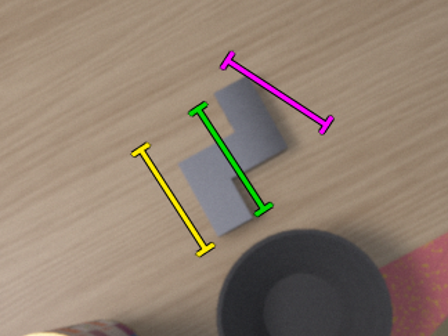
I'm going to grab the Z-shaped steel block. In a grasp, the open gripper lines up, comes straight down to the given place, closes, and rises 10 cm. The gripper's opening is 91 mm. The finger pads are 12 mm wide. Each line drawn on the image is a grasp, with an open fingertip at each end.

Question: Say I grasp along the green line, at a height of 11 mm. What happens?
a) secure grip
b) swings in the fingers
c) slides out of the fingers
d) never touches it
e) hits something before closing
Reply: a
